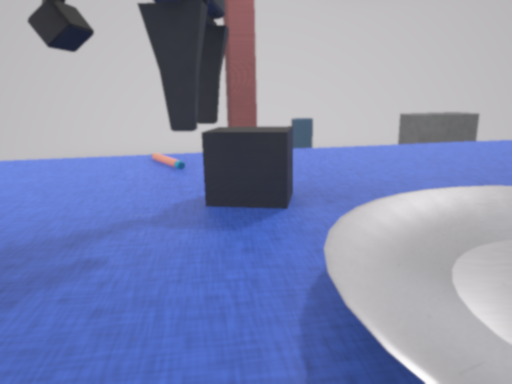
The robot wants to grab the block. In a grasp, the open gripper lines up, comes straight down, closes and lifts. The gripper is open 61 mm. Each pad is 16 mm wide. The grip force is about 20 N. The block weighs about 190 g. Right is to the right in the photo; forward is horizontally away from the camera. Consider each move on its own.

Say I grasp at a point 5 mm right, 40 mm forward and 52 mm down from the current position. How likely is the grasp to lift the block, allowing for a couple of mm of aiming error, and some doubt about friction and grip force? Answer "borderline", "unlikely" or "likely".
likely

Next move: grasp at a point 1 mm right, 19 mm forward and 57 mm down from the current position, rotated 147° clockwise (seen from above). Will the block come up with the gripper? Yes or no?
No

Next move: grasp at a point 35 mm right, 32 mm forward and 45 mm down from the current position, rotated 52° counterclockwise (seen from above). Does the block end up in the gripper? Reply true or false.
false

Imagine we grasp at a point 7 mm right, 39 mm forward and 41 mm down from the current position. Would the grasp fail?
No.

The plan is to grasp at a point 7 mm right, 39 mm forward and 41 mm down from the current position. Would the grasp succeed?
Yes

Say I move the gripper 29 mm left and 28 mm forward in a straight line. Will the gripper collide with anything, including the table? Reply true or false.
false
